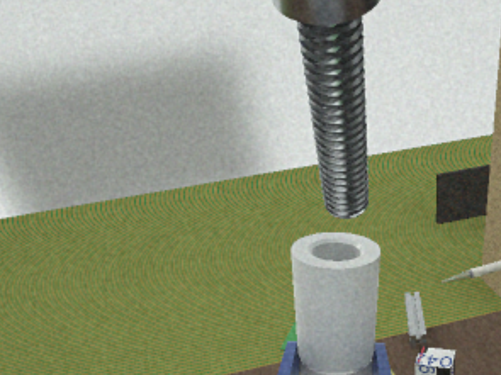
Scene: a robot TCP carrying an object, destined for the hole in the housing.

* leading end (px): (346, 203)
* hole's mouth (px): (336, 249)
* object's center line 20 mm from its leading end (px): (340, 133)
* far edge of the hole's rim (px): (336, 239)
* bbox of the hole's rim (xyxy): [311, 239, 360, 259]
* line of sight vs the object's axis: 46°
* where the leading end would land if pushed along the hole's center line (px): (346, 243)
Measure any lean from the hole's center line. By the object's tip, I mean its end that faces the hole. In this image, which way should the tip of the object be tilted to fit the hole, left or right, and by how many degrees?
Left, 5 degrees
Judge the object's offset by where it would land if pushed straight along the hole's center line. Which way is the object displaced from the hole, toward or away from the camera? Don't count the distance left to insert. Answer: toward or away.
away
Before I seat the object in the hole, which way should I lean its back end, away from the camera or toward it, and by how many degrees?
Away from the camera, by 27 degrees.
